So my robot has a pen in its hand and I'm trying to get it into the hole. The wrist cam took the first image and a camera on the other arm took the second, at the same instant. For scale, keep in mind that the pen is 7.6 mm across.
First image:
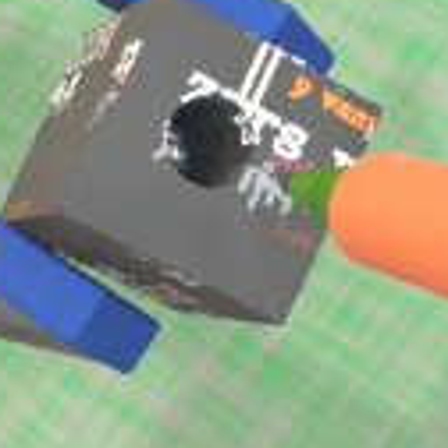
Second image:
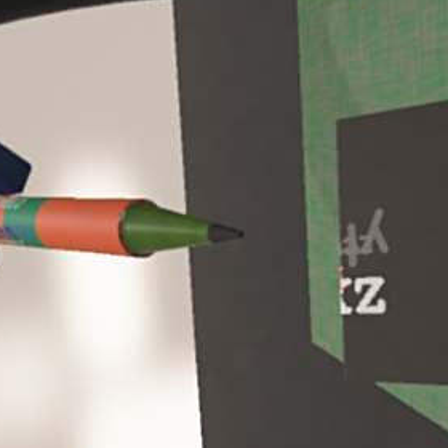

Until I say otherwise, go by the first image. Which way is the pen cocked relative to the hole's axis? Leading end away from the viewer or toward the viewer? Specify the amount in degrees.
1° toward
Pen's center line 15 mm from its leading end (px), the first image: (369, 206)
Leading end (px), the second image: (241, 234)
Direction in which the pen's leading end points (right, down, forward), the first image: [-0.37, -0.25, 0.90]
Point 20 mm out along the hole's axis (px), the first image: (294, 120)
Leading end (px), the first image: (279, 179)
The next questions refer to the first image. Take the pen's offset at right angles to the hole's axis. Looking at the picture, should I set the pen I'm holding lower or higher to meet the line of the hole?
higher
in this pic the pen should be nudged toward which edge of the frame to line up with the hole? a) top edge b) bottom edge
a
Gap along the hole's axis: 0.017 m
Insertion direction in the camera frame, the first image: [-0.31, -0.09, 0.95]
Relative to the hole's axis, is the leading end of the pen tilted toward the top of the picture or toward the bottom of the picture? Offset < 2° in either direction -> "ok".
Up
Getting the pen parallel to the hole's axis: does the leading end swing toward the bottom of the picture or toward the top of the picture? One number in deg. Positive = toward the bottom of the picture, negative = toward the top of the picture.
+10
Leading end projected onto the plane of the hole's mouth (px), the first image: (210, 190)
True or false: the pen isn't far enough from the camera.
True
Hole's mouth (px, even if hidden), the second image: (383, 261)
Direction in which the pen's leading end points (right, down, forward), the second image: [0.77, 0.05, -0.64]
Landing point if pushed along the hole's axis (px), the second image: (389, 221)
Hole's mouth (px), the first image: (211, 140)
